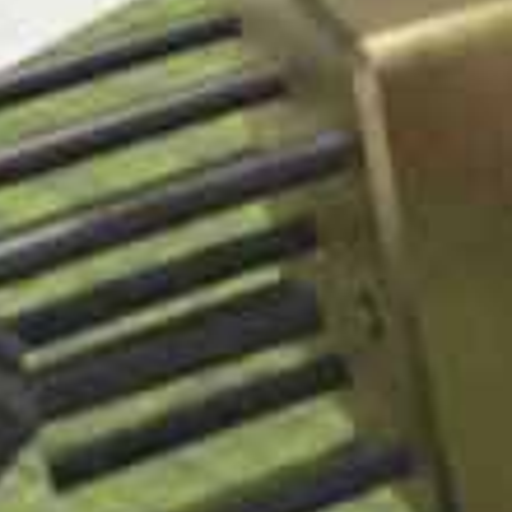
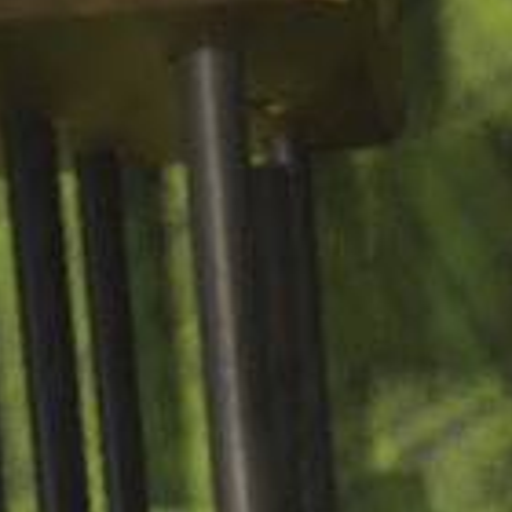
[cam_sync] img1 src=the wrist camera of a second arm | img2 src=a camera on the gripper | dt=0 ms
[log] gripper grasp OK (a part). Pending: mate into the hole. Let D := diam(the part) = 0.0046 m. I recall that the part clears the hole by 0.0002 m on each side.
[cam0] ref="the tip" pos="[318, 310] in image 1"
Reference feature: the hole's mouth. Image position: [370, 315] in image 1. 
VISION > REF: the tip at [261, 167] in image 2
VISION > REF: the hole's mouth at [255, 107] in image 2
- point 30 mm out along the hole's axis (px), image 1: [99, 415]
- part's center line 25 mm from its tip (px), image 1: [85, 388]
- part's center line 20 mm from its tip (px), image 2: [273, 411]
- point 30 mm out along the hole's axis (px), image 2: [283, 460]
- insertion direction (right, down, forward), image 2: [-0.07, -0.99, -0.08]
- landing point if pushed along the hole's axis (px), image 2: [256, 100]
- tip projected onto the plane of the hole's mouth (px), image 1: [367, 293]
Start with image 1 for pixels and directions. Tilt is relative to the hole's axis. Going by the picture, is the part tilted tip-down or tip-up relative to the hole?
tip-down
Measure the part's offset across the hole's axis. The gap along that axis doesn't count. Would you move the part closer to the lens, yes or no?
No
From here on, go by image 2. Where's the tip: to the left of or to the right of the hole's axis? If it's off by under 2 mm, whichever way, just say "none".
none
